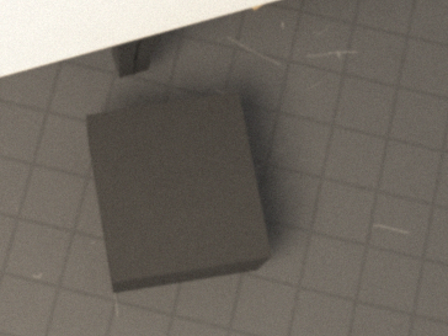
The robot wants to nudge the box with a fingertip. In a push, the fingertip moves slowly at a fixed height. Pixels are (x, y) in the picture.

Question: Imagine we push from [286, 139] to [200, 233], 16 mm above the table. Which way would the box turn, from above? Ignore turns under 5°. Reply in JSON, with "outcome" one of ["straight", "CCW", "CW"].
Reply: {"outcome": "CW"}
